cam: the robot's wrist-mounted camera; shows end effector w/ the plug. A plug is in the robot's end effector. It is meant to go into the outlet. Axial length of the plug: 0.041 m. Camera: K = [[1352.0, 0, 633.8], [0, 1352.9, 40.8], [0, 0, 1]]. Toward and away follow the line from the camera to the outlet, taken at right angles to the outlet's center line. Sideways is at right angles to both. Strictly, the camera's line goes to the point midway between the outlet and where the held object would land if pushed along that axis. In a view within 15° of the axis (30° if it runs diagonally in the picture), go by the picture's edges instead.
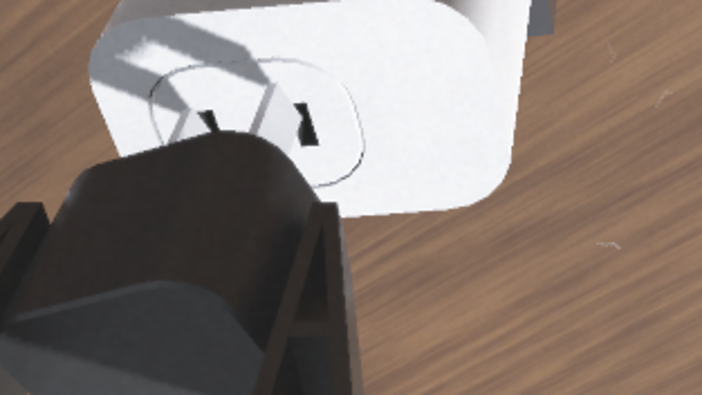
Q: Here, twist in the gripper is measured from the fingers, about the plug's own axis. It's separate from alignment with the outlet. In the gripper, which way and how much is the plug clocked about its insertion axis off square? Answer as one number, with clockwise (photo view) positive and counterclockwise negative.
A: -21°

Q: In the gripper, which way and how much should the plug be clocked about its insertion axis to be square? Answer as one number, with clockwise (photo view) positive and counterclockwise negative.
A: 21°

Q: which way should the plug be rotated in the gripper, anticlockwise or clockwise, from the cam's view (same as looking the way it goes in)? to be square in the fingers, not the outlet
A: clockwise

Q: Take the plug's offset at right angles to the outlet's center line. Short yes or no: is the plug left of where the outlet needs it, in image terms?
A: Yes

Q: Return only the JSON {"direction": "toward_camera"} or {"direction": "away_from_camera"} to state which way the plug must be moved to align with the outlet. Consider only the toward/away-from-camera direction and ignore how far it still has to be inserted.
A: {"direction": "away_from_camera"}

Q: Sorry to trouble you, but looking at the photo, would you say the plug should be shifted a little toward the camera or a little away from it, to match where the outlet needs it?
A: away

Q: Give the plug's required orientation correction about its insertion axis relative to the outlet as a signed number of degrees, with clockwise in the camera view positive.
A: 15°

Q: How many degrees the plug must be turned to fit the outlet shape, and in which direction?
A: 15° clockwise

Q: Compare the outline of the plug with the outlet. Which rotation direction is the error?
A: Counterclockwise

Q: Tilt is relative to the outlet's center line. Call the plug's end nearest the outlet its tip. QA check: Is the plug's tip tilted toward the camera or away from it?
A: The tip is tilted 3° toward the camera.

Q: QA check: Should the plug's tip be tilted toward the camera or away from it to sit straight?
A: The tip should be tilted 3° away from the camera.
